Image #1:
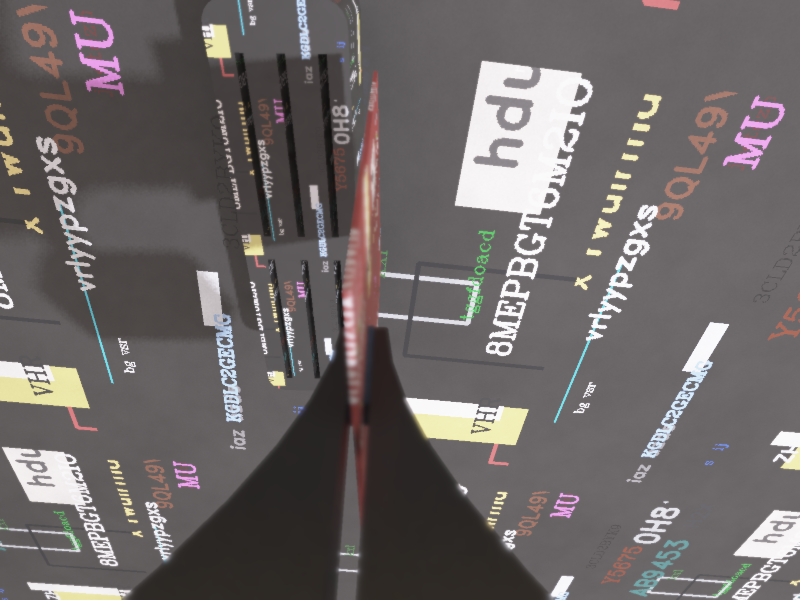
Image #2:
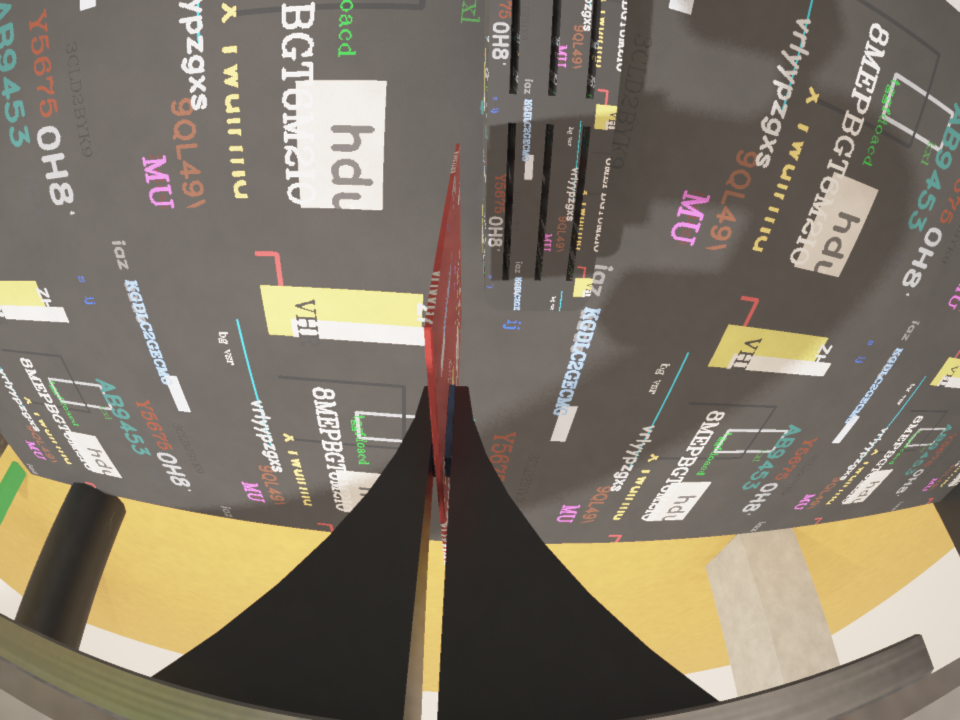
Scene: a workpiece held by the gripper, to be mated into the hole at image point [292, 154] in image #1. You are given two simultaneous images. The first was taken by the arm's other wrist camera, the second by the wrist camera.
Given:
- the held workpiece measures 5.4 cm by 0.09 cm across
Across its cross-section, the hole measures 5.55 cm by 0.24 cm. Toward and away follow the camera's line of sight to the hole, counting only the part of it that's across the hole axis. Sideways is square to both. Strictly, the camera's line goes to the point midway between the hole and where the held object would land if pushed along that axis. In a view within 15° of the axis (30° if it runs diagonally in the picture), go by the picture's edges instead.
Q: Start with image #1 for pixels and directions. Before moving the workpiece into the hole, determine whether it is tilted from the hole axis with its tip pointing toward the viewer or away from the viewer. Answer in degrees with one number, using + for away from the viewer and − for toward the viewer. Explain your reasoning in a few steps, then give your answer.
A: Tip at (377, 177)
50 mm back along its center line: (369, 290)
If it were straight, that would be at (364, 279)
The difference has a component of 9.0 px away from the viewer
At about 4.44 px/mm, that's 9.0 / 4.44 = 2.0 mm
Its back end leans asin(2.0 / 50) = 2° that way, so its tip points toward the viewer
Final answer: -2
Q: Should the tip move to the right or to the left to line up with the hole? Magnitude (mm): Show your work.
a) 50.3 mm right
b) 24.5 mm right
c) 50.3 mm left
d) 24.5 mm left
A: Tip at (377, 177), hole at (292, 154)
Gap along the axis ≈ 19.1 mm
Pushed straight in, it lands at (381, 153)
Its miss has a component of 83.9 px to the right
Scale that way ≈ 3.42 px/mm
Offset = 83.9 / 3.42 = 24.5 mm
Final answer: d
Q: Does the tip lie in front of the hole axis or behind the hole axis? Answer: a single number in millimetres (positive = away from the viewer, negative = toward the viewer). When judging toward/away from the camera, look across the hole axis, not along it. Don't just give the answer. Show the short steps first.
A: Image #1: tip at (377, 177), hole at (292, 154)
Image #2: tip at (459, 235), hole at (543, 207)
Let g be the gap along the axis, d the offset away from image #1's camera, and s the offset to the right in image #1
s ≈ 24.5 mm
In image #1 it looks -6.4 mm out along the axis: 0.39 g + 0.9 d - 0.18 s = -6.4
In image #2 it looks -0.2 mm out along the axis: 0.42 g - 0.67 d - 0.62 s = -0.2
Solving: g = 19.0 mm, d = -10.5 mm
Final answer: -10.5
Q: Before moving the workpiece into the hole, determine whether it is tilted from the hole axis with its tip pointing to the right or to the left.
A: Left
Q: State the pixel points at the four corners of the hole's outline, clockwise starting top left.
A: (276, 53), (285, 53), (305, 237), (297, 236)
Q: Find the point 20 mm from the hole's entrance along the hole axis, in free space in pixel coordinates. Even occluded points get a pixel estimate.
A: (278, 180)
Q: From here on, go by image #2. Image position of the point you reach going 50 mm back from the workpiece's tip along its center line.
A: (450, 338)
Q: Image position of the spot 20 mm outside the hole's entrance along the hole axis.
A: (553, 235)
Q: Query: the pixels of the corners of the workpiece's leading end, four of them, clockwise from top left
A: (456, 148), (459, 148), (461, 311), (458, 311)
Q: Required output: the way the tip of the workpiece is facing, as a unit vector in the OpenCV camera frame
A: [0.00, -0.62, 0.79]
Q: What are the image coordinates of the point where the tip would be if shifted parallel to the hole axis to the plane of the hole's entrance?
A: (460, 209)
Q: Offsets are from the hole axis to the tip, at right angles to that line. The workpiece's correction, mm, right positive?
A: 26.4 mm
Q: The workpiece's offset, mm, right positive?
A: -26.4 mm
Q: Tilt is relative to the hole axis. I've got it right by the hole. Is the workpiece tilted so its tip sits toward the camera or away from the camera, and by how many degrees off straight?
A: Tip away from the camera, 3°
